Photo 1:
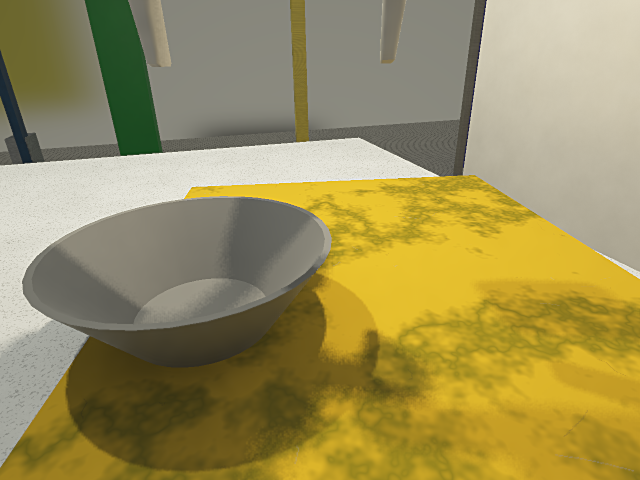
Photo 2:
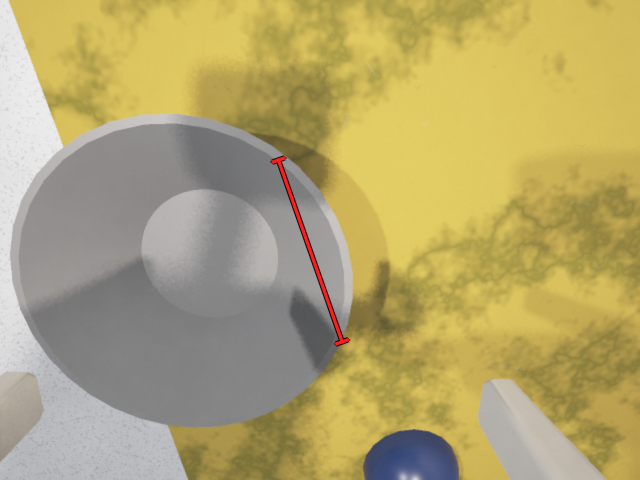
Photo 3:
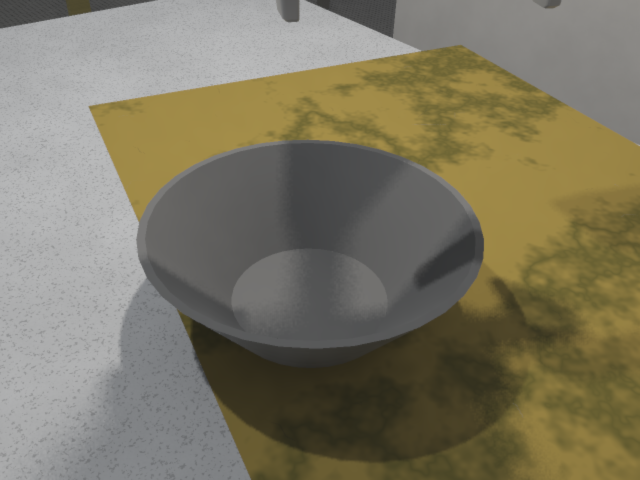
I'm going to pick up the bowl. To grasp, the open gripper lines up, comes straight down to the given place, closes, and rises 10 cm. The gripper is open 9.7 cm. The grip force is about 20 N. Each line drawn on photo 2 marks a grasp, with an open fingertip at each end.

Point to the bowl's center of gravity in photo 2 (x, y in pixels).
(201, 267)
